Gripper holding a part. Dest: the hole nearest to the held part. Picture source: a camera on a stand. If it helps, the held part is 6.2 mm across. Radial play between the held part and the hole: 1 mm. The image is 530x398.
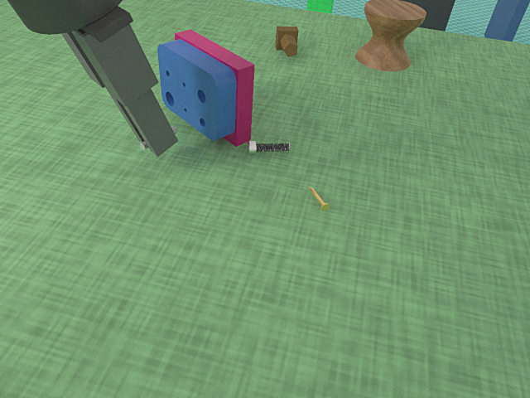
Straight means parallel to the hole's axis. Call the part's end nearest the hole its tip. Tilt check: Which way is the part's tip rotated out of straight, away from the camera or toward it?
The tip is rotated 6° away from the camera.

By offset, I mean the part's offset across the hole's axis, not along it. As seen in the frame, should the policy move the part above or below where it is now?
Below

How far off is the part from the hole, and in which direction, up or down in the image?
3 mm up

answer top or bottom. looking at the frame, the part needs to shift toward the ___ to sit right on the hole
bottom

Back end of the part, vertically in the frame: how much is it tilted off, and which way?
5°, down

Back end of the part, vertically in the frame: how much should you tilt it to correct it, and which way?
5°, up

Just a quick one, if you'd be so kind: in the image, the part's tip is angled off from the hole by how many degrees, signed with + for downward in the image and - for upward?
-5°
